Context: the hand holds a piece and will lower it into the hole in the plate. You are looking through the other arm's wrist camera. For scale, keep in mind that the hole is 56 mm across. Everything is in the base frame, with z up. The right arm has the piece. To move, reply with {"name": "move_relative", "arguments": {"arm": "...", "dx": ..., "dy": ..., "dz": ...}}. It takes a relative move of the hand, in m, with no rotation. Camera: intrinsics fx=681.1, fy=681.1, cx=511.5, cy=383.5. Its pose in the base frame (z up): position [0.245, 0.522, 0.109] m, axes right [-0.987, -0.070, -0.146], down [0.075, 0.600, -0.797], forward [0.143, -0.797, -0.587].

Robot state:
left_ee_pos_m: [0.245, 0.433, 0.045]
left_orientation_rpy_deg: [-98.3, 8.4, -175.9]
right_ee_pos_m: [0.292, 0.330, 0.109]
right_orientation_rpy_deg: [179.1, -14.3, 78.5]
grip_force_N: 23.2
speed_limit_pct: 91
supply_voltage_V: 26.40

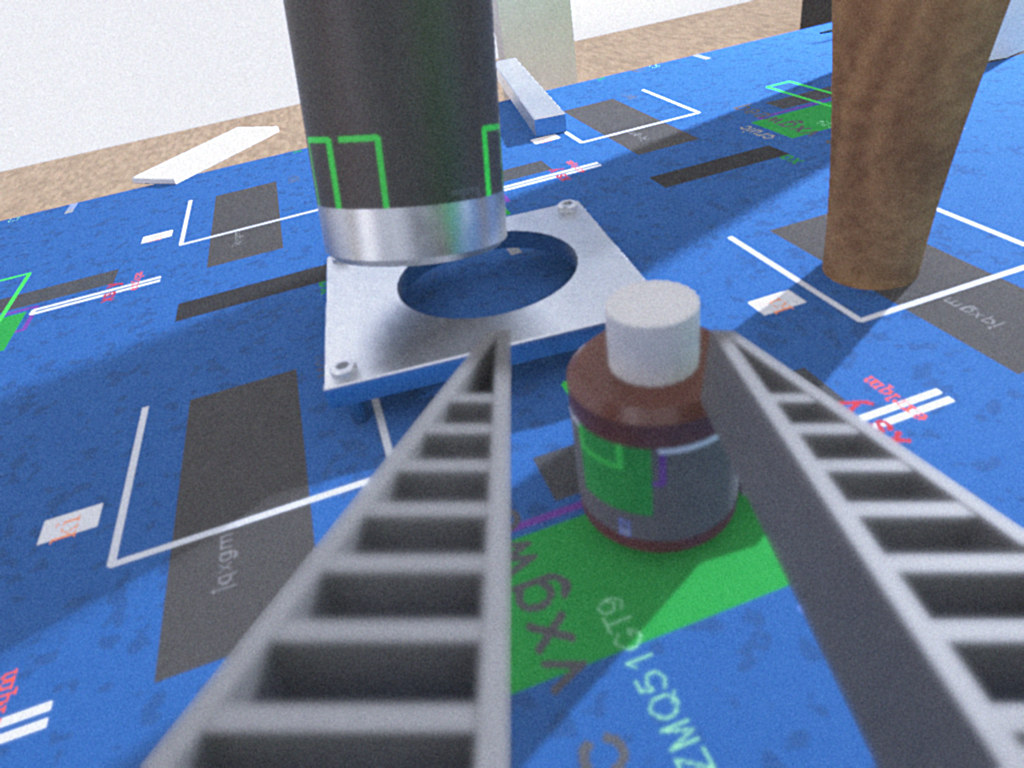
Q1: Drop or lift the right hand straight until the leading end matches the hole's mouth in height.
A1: {"name": "move_relative", "arguments": {"arm": "right", "dx": 0.000, "dy": 0.000, "dz": -0.016}}
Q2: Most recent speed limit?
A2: 91%
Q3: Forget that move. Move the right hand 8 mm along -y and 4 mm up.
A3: {"name": "move_relative", "arguments": {"arm": "right", "dx": 0.000, "dy": -0.008, "dz": 0.004}}
